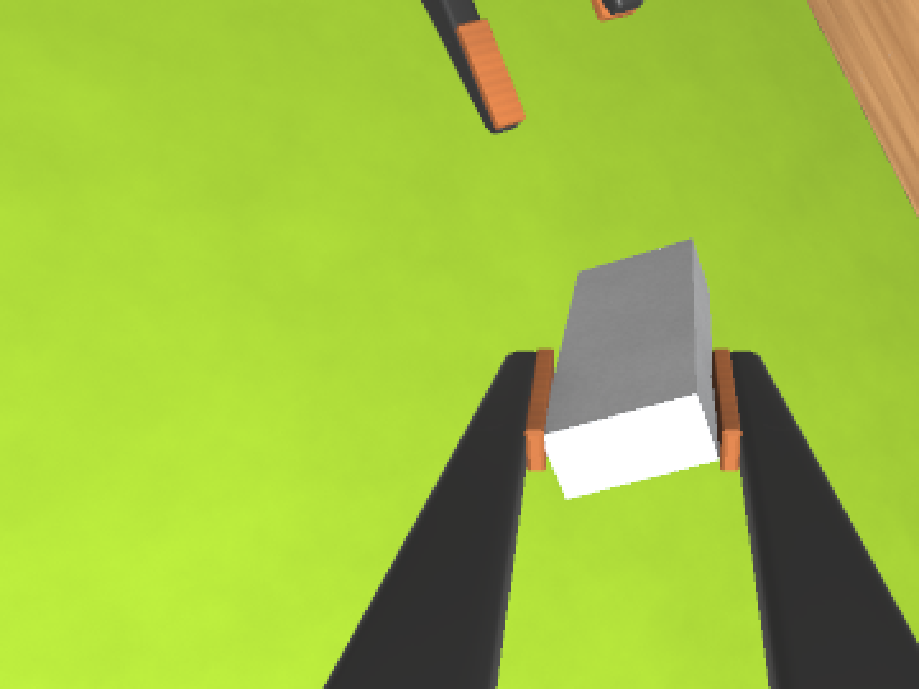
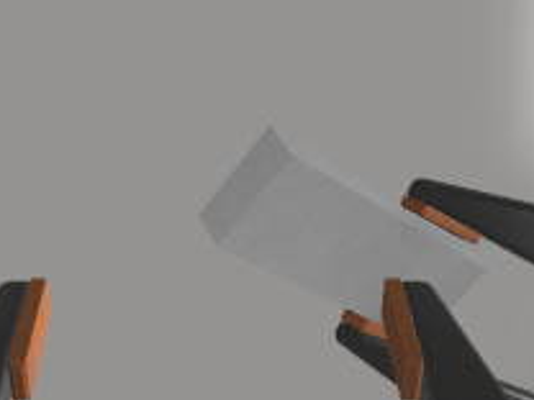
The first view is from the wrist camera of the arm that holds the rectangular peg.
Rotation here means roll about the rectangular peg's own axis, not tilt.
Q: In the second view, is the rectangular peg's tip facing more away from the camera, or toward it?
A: Toward

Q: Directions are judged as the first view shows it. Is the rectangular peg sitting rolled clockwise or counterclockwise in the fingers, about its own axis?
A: Counterclockwise

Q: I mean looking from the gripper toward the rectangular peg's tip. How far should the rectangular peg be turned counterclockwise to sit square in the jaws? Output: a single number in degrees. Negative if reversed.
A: -18

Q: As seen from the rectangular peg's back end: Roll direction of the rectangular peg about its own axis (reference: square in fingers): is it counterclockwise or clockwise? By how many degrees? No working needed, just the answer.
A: Counterclockwise, 18 degrees

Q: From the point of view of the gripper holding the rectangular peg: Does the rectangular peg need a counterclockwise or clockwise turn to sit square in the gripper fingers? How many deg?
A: Clockwise, 18 degrees
